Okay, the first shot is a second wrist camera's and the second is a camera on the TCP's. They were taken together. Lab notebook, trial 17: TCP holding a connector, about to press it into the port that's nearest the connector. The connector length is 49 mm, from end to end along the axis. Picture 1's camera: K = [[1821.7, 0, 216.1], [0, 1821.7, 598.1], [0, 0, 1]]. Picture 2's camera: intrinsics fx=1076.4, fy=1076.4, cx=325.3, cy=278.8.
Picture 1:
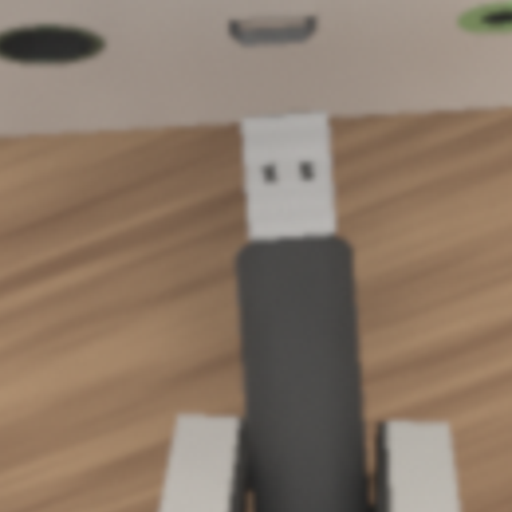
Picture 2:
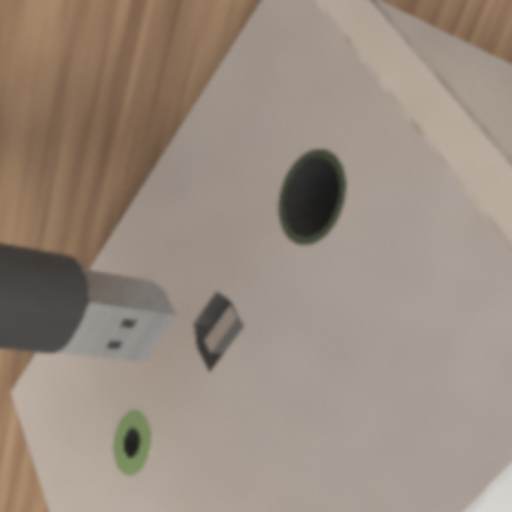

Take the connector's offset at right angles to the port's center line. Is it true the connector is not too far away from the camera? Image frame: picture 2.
No

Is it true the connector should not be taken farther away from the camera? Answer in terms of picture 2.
Yes
